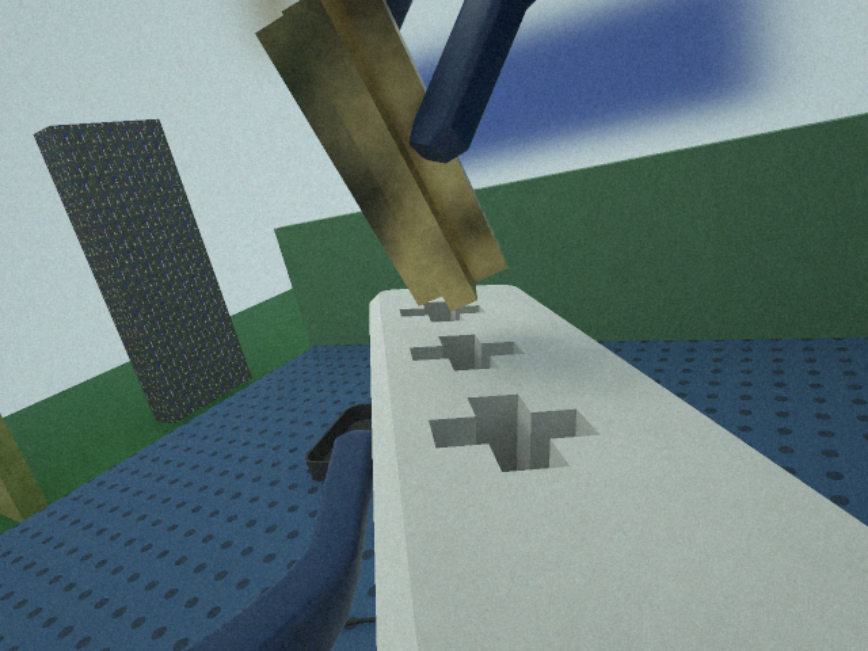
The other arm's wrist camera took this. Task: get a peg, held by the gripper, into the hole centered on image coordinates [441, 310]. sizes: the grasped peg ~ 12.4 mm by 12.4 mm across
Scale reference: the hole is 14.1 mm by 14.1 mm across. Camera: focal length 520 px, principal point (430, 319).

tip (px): (461, 280)
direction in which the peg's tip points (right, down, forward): [0.45, 0.75, 0.49]
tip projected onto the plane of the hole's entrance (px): (462, 345)
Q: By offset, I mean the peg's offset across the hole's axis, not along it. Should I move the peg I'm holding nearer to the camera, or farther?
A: I should move it farther.
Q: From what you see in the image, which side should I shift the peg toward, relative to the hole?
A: The left
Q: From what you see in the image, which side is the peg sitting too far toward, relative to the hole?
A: The right
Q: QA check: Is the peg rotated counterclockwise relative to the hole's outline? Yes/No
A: No
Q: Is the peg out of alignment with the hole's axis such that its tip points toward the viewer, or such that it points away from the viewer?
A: away
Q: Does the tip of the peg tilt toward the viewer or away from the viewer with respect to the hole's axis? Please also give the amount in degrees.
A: away, 19°
